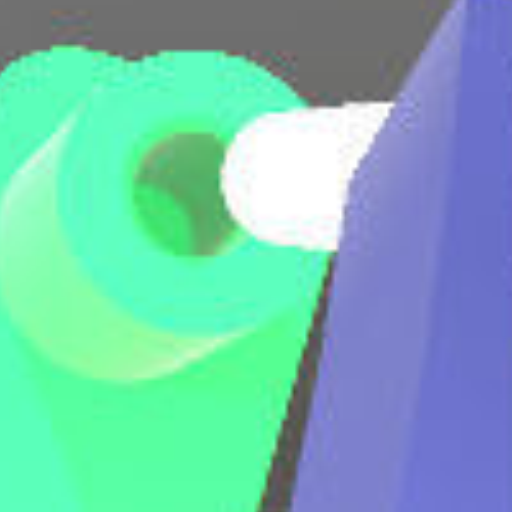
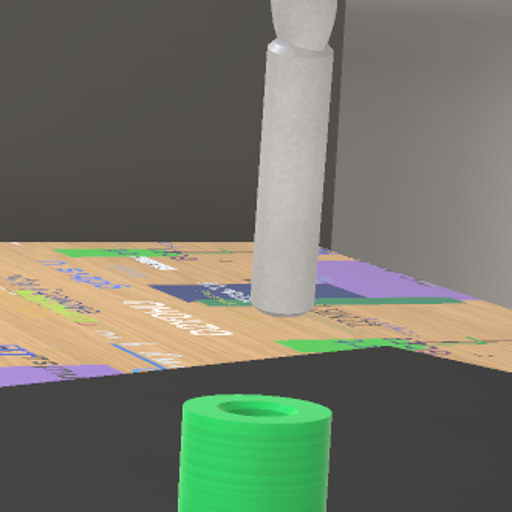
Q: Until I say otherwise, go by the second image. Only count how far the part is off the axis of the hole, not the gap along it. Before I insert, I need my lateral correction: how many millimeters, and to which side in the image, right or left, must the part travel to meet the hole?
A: 3.4 mm, left
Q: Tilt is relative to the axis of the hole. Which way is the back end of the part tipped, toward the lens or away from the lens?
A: Toward the lens
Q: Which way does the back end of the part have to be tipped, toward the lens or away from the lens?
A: Away from the lens
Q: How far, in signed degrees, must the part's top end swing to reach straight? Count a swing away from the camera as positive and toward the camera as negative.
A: +11.8°
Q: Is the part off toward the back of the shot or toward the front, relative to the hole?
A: Toward the front
